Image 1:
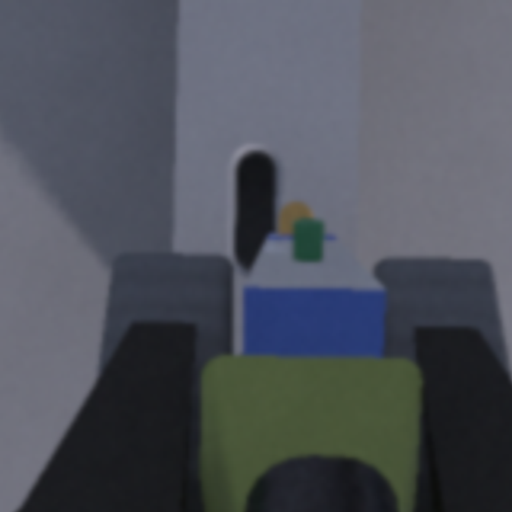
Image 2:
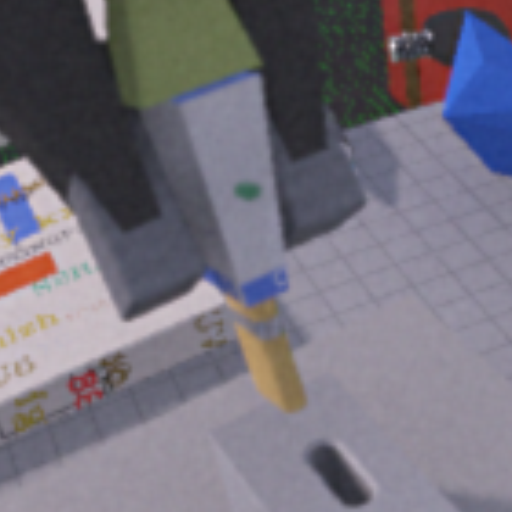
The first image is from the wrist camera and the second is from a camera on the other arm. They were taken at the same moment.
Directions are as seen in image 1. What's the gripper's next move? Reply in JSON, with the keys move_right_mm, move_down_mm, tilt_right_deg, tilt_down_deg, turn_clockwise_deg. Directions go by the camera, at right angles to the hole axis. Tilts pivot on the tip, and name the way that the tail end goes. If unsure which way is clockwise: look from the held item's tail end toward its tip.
{"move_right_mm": -3.6, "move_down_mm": -4.4, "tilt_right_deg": 1, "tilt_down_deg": -18, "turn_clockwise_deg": 0}

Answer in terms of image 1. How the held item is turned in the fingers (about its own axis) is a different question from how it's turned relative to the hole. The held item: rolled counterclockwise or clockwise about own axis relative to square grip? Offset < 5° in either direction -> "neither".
neither
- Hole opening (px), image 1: (255, 210)
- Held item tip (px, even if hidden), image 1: (294, 258)
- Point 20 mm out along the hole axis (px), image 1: (256, 211)
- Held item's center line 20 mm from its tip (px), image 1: (300, 346)
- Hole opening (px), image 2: (339, 471)
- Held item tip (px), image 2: (282, 396)
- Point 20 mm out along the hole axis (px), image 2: (315, 351)
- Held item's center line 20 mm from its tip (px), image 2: (232, 244)
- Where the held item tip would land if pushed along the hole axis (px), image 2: (298, 465)
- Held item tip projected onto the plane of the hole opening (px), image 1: (290, 253)
